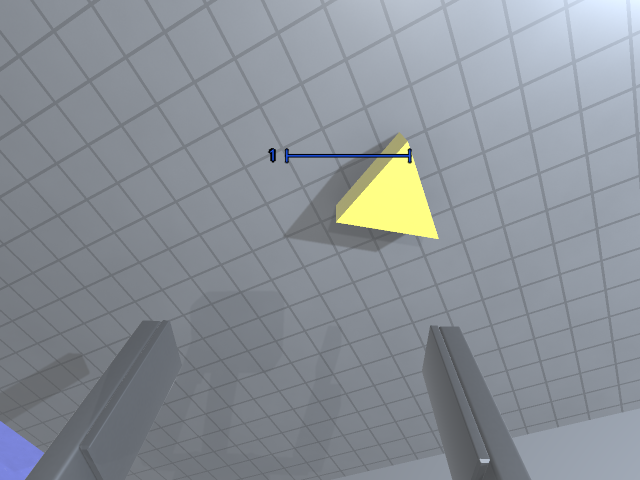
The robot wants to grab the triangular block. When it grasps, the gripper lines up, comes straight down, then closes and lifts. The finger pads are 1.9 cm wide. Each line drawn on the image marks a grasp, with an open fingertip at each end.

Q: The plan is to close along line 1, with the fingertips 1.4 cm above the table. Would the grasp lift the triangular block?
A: No.
